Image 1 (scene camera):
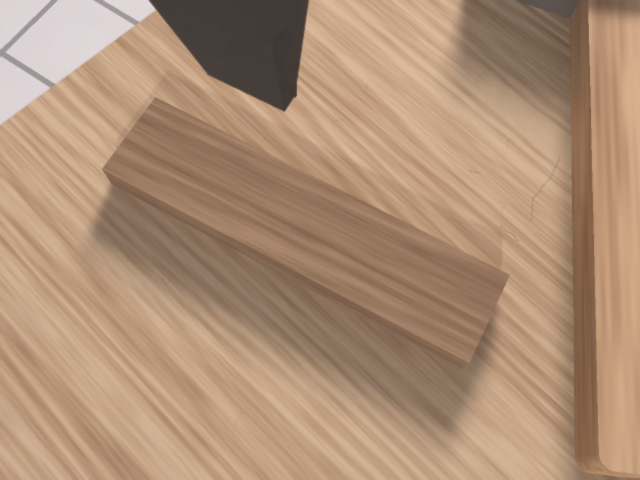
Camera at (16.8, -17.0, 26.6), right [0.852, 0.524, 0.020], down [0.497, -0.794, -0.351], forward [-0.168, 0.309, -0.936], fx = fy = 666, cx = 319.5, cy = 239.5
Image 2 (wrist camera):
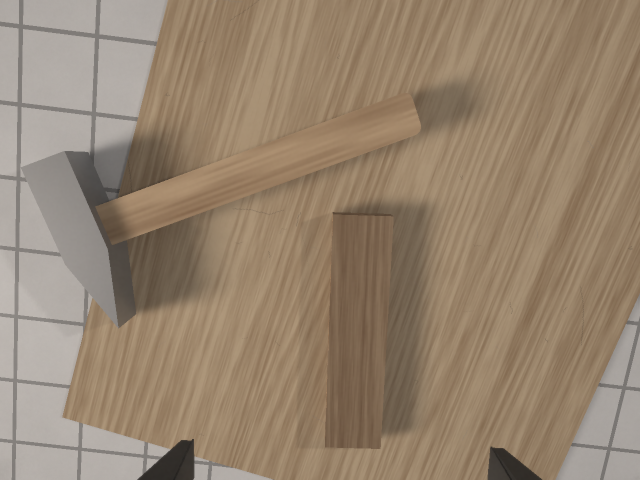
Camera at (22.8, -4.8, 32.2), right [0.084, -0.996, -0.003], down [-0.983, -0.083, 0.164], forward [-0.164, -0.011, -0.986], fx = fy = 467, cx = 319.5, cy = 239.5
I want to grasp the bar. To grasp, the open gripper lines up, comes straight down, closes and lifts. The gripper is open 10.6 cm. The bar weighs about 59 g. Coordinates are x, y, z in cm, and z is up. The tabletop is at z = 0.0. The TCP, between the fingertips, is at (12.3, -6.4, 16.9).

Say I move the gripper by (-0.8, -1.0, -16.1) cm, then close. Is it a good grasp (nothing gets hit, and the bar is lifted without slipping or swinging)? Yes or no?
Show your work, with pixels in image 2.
Open fingertips: (268, 326) and (419, 330)
Their height above the table: 0.7 cm
Way in: clear.
The fingers overlap it by 0.7 cm from their tips.
Width at the pads: 3.9 cm
Once gripped, the pads press on it head-on.
Weight: about 59 g
Center of mass: (357, 333), 0.3 cm horizontally from the middle of where it's gripped
The pads can hold that.
Answer: Yes
